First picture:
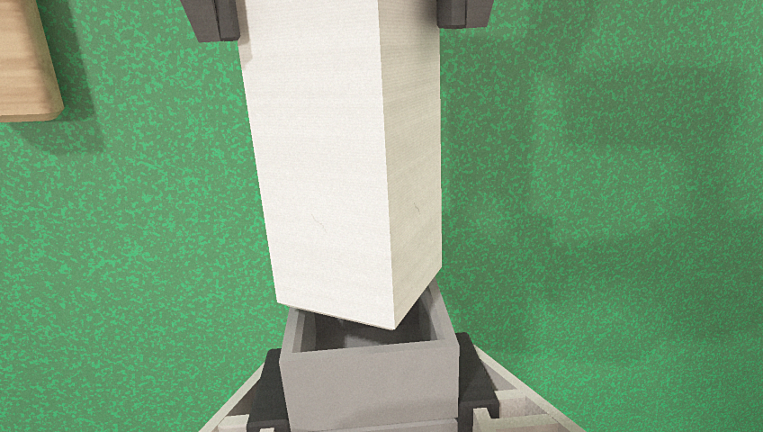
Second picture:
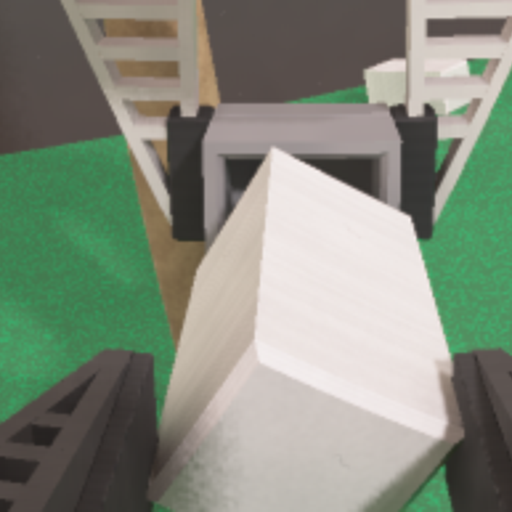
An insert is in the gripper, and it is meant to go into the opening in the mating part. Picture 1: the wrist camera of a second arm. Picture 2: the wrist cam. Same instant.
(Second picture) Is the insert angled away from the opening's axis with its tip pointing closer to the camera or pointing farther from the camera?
Closer
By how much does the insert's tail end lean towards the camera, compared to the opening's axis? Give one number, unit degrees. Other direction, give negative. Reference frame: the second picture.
-3
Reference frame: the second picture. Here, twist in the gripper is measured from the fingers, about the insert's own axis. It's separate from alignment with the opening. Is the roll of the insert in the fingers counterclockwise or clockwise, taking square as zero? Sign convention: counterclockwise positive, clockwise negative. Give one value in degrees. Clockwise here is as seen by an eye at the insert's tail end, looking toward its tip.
-30
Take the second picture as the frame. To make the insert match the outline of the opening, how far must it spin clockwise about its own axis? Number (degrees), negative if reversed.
-30
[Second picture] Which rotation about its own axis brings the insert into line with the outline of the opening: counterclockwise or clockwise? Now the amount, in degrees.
30 deg counterclockwise
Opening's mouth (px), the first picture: (366, 302)
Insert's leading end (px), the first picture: (364, 289)
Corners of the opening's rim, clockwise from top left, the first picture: (309, 276), (417, 267), (438, 336), (299, 348)
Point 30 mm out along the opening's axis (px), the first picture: (354, 138)
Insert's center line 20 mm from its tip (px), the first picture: (356, 181)
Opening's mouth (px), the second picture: (302, 233)
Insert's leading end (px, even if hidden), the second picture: (302, 241)
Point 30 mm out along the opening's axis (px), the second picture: (301, 330)
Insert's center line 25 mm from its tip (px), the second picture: (302, 332)
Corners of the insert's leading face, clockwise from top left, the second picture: (276, 155), (397, 217), (327, 320), (209, 263)
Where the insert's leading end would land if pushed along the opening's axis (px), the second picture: (302, 234)
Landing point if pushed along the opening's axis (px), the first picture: (365, 302)
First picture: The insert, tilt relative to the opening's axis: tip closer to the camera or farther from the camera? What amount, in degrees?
3 deg closer
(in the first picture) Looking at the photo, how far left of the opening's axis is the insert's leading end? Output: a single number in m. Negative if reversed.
0.0001
